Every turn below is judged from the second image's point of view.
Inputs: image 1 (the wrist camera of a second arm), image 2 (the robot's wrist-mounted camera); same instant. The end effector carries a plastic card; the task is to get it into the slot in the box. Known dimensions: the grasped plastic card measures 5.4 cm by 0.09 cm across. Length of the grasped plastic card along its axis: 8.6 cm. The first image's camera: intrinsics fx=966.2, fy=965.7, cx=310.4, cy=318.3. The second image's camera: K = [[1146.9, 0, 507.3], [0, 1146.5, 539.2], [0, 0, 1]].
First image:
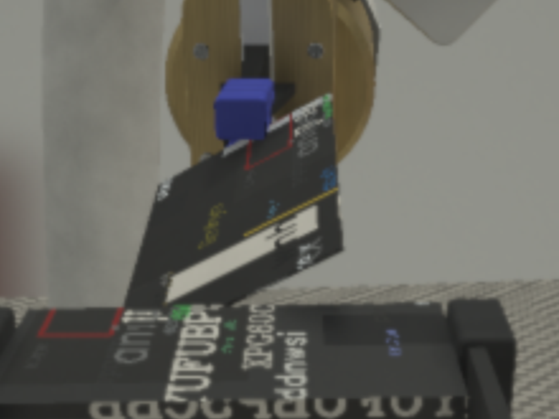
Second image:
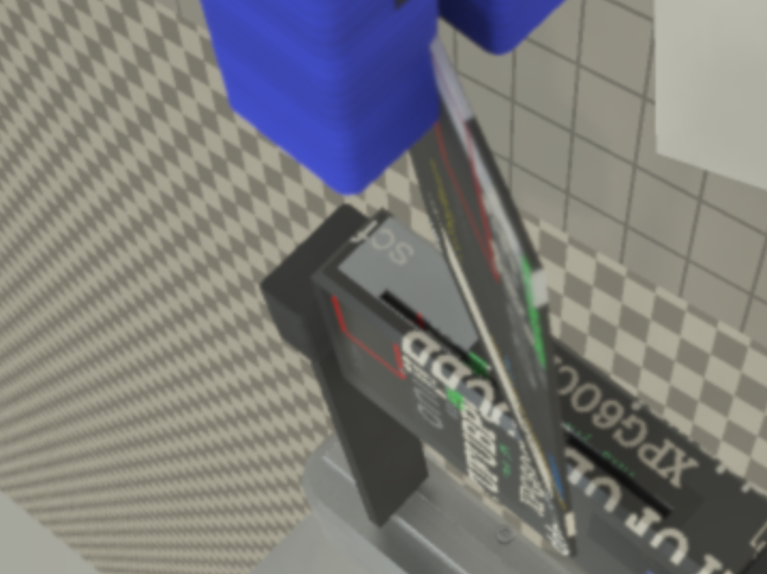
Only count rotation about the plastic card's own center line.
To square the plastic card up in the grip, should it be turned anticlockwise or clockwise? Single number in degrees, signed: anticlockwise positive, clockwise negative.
+28

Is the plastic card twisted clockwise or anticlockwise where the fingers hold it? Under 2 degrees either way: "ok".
Clockwise
